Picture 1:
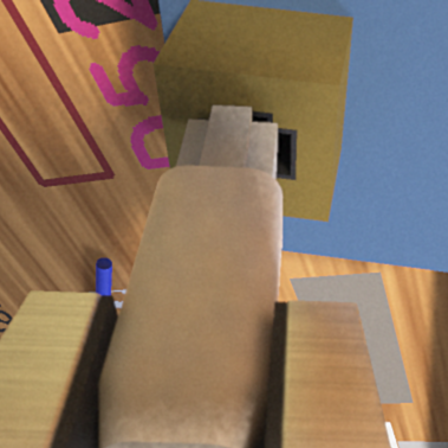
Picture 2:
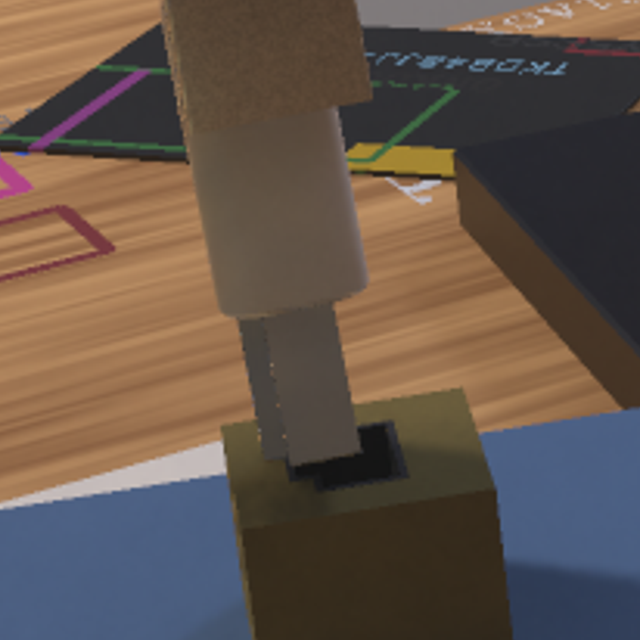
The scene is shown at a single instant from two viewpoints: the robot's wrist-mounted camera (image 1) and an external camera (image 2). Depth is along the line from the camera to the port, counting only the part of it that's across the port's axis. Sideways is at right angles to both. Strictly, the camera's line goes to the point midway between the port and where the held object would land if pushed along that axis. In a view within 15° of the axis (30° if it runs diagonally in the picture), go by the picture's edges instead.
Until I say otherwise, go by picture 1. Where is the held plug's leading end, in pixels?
[234, 141]
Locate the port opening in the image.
[248, 150]
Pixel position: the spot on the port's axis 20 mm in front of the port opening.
[214, 250]
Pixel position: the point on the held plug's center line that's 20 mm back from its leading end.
[217, 240]
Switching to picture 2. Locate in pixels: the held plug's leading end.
[321, 443]
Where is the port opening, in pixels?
[355, 456]
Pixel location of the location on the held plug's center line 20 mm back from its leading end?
[283, 241]
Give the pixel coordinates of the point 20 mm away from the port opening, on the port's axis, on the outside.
[330, 261]
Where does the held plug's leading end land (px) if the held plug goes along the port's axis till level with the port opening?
[324, 466]
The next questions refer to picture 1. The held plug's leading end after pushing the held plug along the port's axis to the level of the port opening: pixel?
[238, 131]
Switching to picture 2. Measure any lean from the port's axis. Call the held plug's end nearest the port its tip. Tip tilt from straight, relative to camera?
7° toward the camera.
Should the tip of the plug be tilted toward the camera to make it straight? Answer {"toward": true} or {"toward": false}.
{"toward": false}
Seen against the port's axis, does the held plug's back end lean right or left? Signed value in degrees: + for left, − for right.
3
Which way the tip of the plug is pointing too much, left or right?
It points too much to the right.
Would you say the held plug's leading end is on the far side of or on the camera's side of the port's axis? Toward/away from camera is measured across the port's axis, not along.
camera's side
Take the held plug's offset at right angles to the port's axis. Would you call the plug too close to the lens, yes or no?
Yes
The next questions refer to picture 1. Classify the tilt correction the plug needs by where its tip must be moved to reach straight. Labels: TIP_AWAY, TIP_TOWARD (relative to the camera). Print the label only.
TIP_TOWARD
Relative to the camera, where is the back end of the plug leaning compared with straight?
Toward the camera
